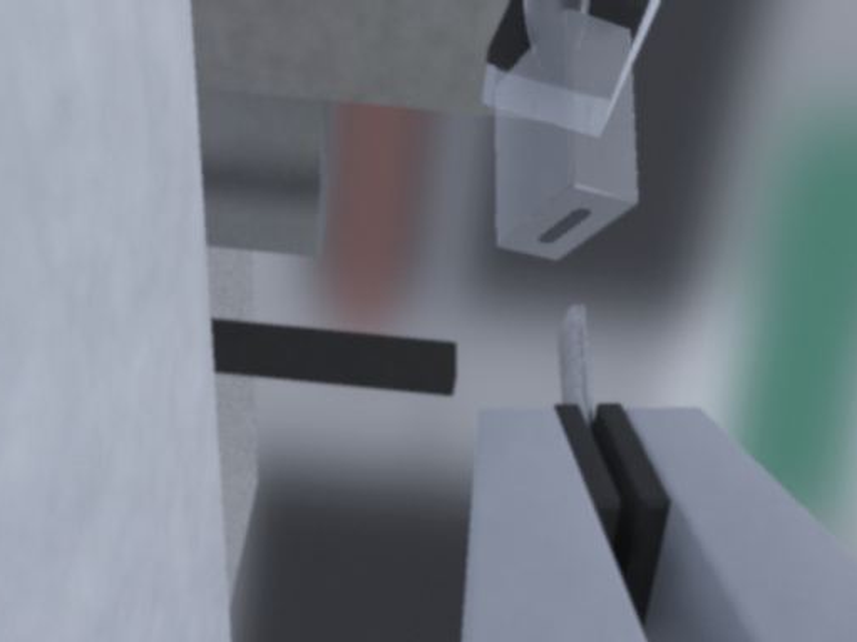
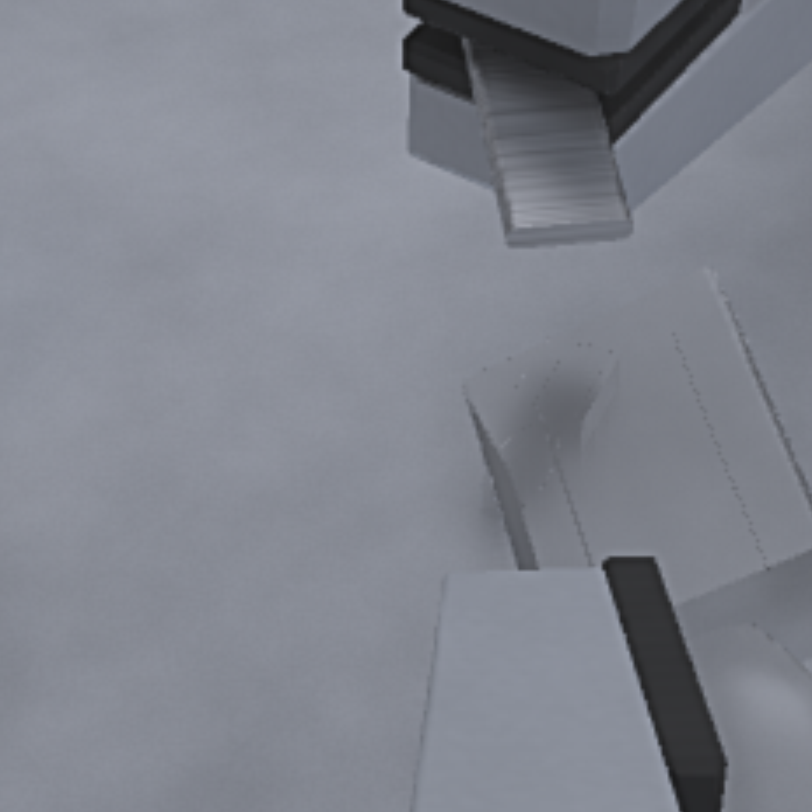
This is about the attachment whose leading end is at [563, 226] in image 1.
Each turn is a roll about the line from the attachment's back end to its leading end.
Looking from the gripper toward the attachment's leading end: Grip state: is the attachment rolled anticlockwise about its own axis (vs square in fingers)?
yes

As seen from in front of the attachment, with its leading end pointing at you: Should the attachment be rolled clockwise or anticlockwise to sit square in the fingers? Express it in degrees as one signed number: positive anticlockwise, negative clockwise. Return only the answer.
24

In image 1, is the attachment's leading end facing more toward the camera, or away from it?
toward
